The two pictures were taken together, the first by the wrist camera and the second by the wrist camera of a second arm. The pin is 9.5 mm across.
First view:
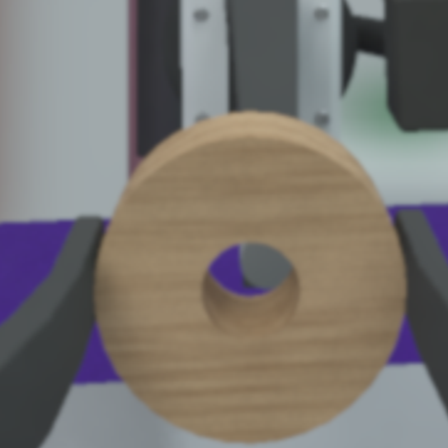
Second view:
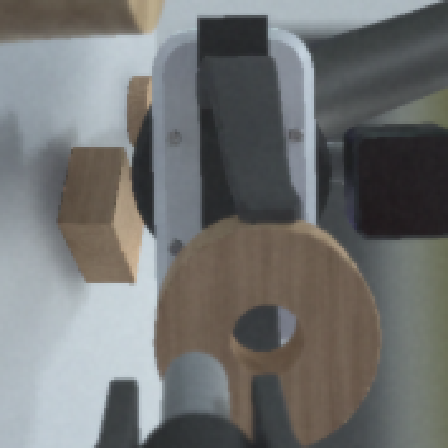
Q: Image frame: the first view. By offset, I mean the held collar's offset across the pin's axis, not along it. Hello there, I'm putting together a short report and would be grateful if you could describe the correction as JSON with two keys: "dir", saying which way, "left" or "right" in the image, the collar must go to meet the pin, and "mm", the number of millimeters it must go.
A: {"dir": "right", "mm": 2.8}
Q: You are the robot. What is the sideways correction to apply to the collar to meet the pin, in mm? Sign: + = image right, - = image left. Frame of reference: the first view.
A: +2.8 mm
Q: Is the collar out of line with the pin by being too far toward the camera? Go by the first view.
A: Yes
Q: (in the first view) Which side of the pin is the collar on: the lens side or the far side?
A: the lens side
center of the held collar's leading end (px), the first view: [250, 251]
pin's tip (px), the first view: [268, 261]
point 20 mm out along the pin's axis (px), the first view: [272, 324]
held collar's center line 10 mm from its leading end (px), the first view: [250, 286]
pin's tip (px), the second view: [194, 384]
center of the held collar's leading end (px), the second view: [267, 340]
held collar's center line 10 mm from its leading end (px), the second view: [262, 320]
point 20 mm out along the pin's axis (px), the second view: [193, 334]
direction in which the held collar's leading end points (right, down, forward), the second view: [0.02, 0.00, -1.00]
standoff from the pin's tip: 24.6 mm
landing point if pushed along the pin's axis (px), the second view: [282, 402]
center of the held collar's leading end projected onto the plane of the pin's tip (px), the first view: [249, 186]
